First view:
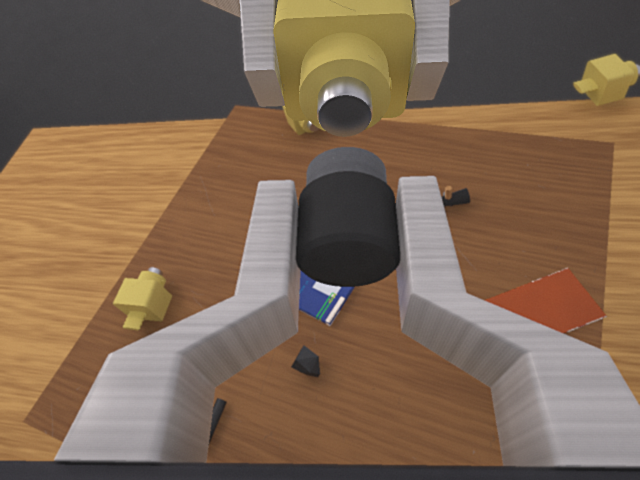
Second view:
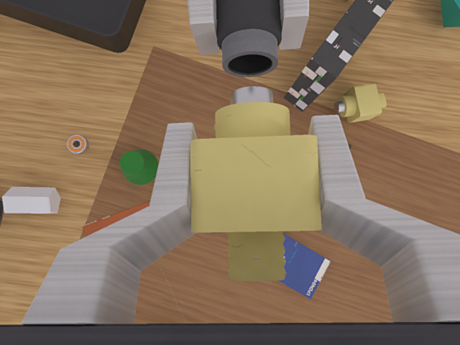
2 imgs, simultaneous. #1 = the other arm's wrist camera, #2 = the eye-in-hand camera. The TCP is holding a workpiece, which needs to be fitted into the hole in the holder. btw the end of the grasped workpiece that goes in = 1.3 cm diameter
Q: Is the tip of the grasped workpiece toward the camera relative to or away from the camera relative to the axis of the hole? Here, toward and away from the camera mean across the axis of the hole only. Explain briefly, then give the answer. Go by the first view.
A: The first view: tip at (344, 117), hole at (346, 175)
The second view: tip at (251, 94), hole at (250, 65)
Let g be the gap along the axis, d the offset away from the first view's camera, and s the offset to the right in the first view
s ≈ 0.0 mm
In the first view it looks 13.4 mm out along the axis: 0.76 g - 0.65 d = 13.4
In the second view it looks 8.2 mm out along the axis: 0.9 g + 0.44 d = 8.2
Solving: g = 12.2 mm, d = -6.3 mm
Final answer: toward
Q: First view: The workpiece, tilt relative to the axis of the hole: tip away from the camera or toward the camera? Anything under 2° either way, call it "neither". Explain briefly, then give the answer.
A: Tip at (344, 117)
30 mm back along its center line: (344, 42)
If it were straight, that would be at (343, 39)
The difference has a component of 2.5 px away from the camera
At about 3.38 px/mm, that's 2.5 / 3.38 = 0.7 mm
Its rear end leans asin(0.7 / 30) = 1° that way, so its tip points toward the camera
Final answer: neither
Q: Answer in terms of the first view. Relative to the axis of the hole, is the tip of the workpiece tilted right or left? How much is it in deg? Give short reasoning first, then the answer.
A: Tip at (344, 117)
30 mm back along its center line: (344, 42)
If it were straight, that would be at (343, 39)
The difference has a component of 0.8 px right
At about 3.71 px/mm, that's 0.8 / 3.71 = 0.2 mm
Its rear end leans asin(0.2 / 30) = 0° that way
Final answer: 0°
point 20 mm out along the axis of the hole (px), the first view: (344, 114)
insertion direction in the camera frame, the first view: [-0.02, 0.84, -0.54]
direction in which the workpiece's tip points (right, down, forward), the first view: [-0.03, 0.83, -0.56]
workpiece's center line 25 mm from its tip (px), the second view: (253, 176)
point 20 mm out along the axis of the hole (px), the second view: (252, 124)
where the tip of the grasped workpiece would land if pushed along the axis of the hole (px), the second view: (249, 55)
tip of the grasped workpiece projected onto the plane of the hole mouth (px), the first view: (345, 155)
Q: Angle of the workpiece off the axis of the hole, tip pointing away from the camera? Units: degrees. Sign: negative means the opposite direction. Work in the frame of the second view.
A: -1
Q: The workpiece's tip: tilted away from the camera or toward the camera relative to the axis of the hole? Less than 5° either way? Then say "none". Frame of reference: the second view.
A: none
